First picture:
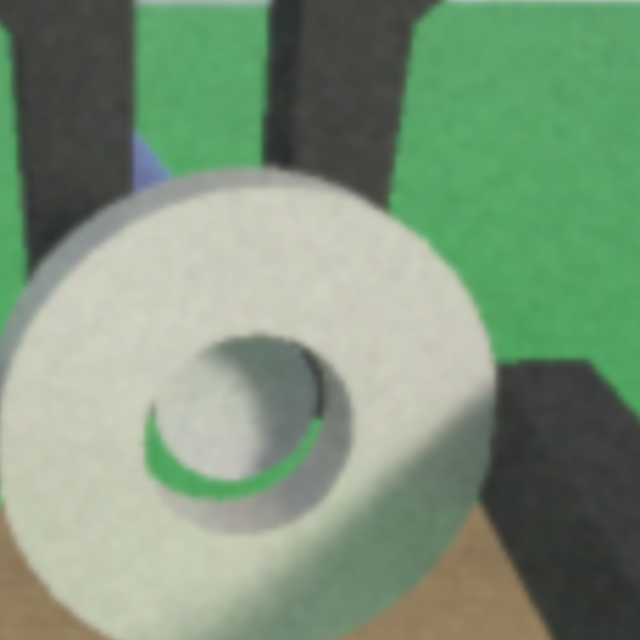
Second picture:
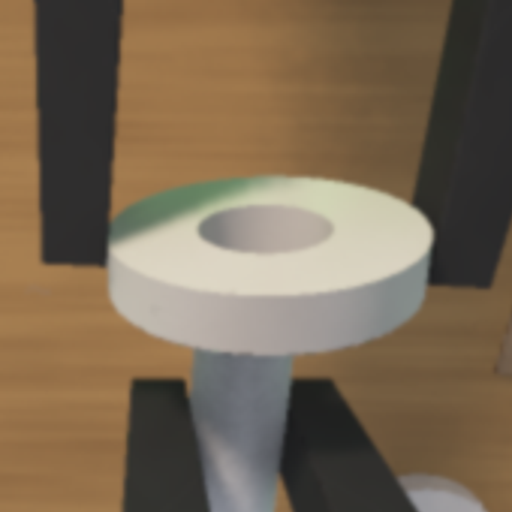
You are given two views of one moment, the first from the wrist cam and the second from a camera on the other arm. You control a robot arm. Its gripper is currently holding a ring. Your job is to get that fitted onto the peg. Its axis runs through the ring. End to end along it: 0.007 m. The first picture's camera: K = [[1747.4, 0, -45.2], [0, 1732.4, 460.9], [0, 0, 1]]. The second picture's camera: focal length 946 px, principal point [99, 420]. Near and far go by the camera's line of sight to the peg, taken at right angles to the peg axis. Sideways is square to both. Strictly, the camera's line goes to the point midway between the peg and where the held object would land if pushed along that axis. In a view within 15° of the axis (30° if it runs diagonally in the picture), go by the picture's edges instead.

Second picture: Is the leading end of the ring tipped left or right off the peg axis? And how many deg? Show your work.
Leading end at [262, 283]
10 mm back along its center line: [265, 202]
If it were straight, that would be at [270, 202]
The difference has a component of 5.3 px left
At about 8.87 px/mm, that's 5.3 / 8.87 = 0.6 mm
Its rear end leans asin(0.6 / 10) = 3° that way, so its leading end points right
Answer: right, 3°
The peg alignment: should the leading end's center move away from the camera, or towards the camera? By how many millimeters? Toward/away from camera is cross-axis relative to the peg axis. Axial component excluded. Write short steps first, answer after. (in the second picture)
The second picture: leading end at [262, 283], peg at [247, 304]
The first picture: leading end at [225, 406], peg at [236, 404]
Let g be the gap along the axis, d the offset away from the second picture's camera, and s the offset to the right in the second picture
s ≈ 1.6 mm
In the second picture it looks 2.6 mm out along the axis: 0.91 g + 0.42 d = 2.6
In the first picture it looks -0.8 mm across the axis (right is positive): -0.64 d - 0.76 s = -0.8
Solving: g = 3.2 mm, d = -0.7 mm
Answer: away, 0.7 mm
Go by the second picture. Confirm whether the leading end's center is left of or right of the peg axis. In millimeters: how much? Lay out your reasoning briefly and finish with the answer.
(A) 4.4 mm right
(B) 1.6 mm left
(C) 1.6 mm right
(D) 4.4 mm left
Leading end at [262, 283], peg at [247, 304]
Gap along the axis ≈ 3.2 mm
Pushed straight on, it lands at [260, 307]
Its miss has a component of 13.4 px right
Scale that way ≈ 8.29 px/mm
Offset = 13.4 / 8.29 = 1.6 mm
Answer: C
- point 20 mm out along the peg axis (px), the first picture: [293, 499]
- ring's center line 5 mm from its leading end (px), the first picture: [242, 428]
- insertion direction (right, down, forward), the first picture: [-0.04, -0.35, 0.93]
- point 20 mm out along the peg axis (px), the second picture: [262, 140]
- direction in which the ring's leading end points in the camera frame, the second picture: [0.06, 0.84, 0.53]
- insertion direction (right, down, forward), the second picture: [0.00, 0.84, 0.53]
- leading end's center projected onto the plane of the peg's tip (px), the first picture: [217, 393]
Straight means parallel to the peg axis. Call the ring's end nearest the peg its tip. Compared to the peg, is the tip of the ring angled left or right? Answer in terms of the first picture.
Left.
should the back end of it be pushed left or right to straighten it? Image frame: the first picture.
left
